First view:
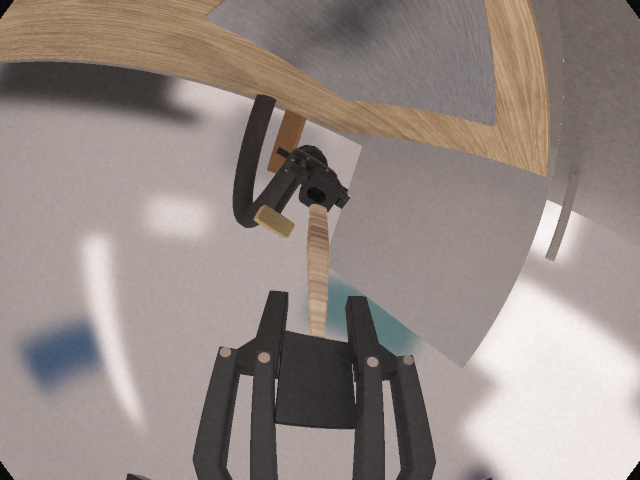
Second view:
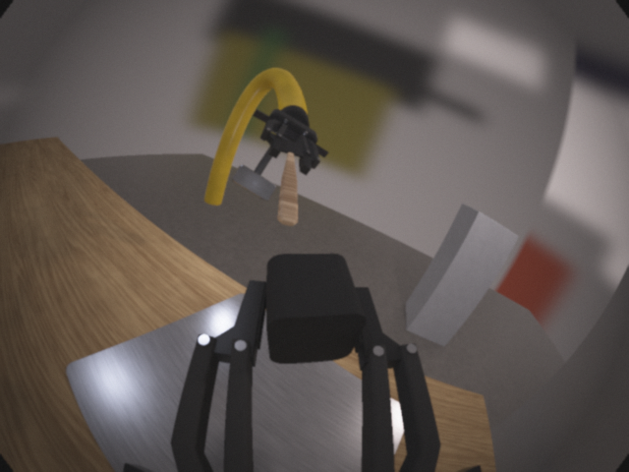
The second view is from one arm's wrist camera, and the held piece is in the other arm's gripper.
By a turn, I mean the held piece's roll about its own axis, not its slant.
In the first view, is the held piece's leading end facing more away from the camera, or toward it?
away

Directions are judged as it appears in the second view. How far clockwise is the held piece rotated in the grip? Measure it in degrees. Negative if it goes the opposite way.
-15

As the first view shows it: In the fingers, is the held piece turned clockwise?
yes

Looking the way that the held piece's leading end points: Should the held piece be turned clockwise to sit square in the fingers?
no
